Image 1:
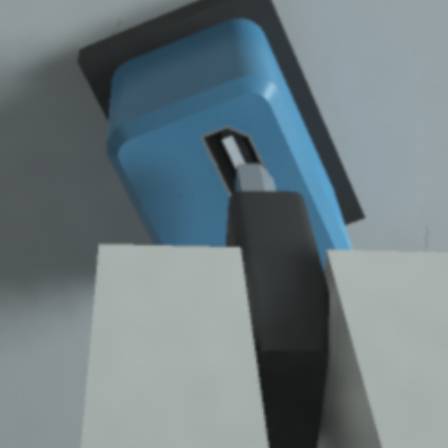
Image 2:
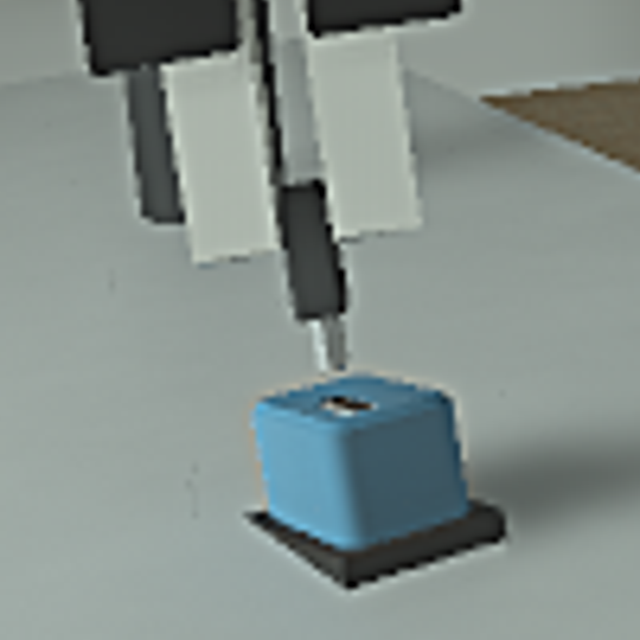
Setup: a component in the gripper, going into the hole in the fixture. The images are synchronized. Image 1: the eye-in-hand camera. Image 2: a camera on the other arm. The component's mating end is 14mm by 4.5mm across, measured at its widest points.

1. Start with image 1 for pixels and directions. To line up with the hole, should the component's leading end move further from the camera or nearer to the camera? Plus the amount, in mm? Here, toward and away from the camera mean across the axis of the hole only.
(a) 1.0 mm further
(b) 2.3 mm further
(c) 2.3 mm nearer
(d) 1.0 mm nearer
d

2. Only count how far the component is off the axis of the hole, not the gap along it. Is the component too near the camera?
No

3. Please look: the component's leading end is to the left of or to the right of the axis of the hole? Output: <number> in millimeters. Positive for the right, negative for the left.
0.2

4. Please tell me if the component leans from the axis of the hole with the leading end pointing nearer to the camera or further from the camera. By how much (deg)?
nearer, 3°

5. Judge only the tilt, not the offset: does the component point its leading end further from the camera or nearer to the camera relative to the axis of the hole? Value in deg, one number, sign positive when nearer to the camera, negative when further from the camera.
3

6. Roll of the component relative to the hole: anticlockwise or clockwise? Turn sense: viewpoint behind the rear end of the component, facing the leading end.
clockwise

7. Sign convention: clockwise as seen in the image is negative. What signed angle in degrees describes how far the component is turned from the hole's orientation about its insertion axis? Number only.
-25

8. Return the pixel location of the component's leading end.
(251, 210)

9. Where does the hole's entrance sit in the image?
(244, 176)

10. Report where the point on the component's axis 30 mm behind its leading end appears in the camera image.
(287, 406)

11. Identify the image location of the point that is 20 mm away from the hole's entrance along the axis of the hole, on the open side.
(260, 274)

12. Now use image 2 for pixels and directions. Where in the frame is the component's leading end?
(333, 366)

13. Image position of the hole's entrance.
(342, 405)

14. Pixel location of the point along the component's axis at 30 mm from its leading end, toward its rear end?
(301, 186)

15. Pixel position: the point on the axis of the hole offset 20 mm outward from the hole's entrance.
(322, 285)

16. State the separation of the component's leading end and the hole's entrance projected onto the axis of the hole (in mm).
6.4 mm

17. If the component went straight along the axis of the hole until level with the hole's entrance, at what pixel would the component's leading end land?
(340, 404)

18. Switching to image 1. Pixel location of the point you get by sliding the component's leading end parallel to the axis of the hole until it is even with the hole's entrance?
(247, 182)

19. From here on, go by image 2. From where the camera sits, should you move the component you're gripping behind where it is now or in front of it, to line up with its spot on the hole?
In front

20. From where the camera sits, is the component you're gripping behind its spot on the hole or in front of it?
Behind

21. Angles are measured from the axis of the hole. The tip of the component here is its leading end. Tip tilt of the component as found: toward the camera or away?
As found, the tip is tilted 3° toward the camera.

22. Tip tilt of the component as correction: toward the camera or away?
As correction, the tip should be tilted 3° away from the camera.
